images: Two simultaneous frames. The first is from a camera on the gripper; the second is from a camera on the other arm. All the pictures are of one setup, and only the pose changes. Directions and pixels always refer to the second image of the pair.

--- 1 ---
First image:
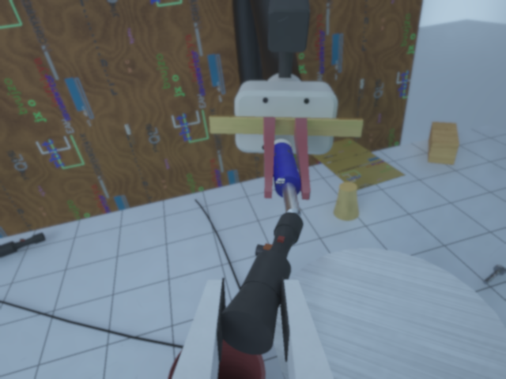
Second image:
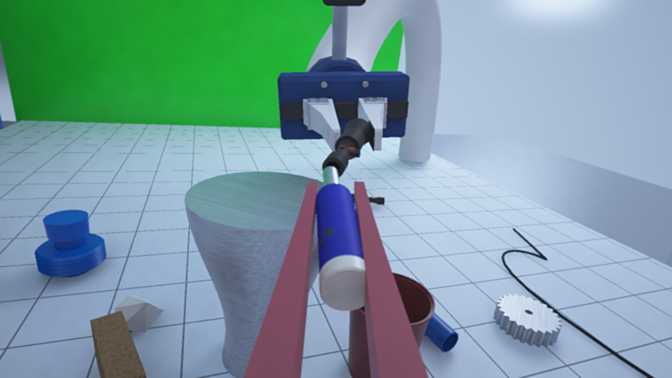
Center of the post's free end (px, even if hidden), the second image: (329, 172)
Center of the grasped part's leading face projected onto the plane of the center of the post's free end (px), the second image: (333, 172)
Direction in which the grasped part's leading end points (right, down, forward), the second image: [-0.25, 0.42, -0.87]

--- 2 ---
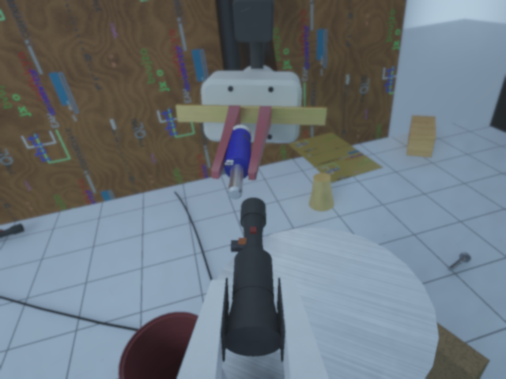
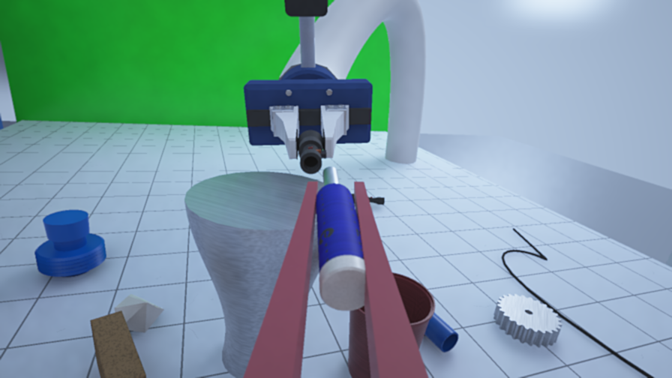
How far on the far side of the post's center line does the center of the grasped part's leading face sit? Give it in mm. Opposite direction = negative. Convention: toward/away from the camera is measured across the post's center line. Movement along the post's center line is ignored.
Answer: -0.9
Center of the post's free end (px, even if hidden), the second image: (329, 172)
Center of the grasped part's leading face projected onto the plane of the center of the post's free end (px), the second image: (311, 172)
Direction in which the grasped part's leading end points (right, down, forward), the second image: [0.07, 0.28, -0.96]

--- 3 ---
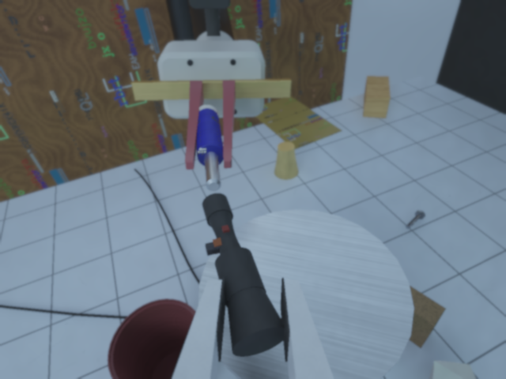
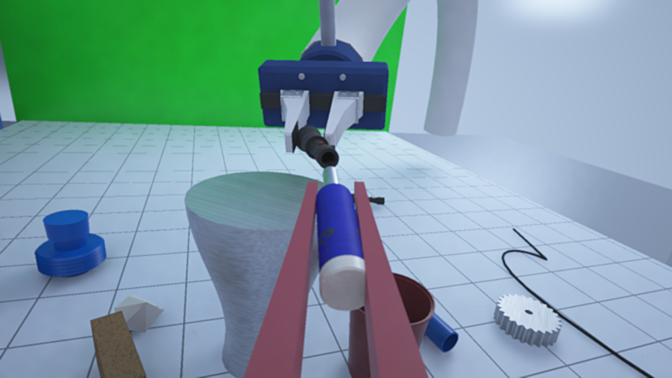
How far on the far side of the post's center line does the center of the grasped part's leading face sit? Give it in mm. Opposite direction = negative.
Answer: -1.7
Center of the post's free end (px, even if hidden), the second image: (329, 172)
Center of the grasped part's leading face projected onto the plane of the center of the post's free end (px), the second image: (330, 169)
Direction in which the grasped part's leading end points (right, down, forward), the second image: [0.23, 0.29, -0.93]

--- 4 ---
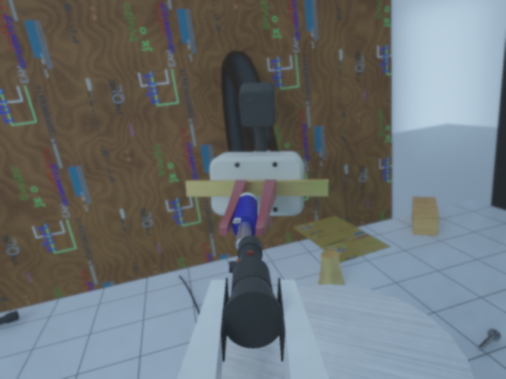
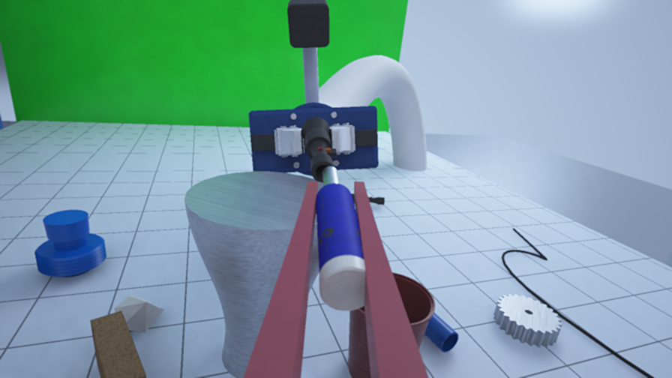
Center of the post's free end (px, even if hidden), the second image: (329, 172)
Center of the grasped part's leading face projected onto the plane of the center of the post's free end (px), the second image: (323, 172)
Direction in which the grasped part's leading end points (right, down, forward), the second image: [0.11, 0.45, -0.89]
